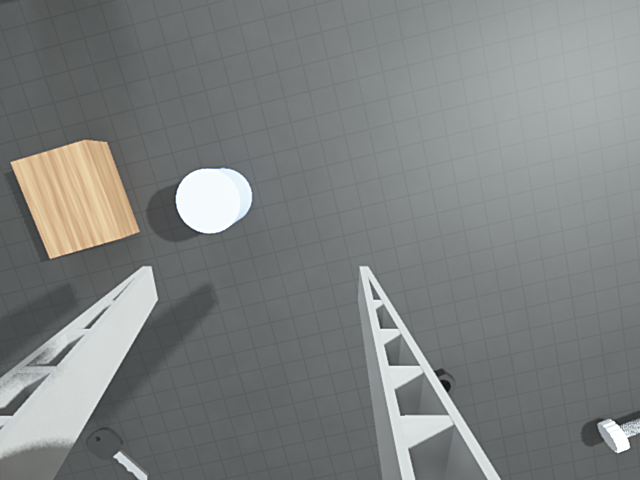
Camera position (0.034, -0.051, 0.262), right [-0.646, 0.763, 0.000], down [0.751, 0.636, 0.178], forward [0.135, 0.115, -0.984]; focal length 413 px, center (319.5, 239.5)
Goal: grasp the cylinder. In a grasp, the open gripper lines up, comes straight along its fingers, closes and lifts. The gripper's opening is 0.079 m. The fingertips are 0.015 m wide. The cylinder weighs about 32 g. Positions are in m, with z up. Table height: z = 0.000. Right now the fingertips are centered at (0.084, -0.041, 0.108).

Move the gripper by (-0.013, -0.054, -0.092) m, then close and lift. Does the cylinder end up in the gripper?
Yes.

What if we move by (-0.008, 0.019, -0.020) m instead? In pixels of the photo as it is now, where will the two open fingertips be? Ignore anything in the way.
(219, 283) and (399, 283)

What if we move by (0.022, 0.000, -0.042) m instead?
(161, 292) and (321, 292)

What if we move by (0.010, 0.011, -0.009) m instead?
(170, 313) and (360, 313)

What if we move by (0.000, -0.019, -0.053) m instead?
(164, 230) and (320, 230)

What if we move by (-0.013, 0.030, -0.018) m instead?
(244, 293) and (427, 293)

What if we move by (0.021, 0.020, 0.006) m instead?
(158, 359) and (363, 359)

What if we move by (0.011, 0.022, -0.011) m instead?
(191, 327) and (378, 327)

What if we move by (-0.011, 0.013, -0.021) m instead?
(212, 270) and (392, 270)
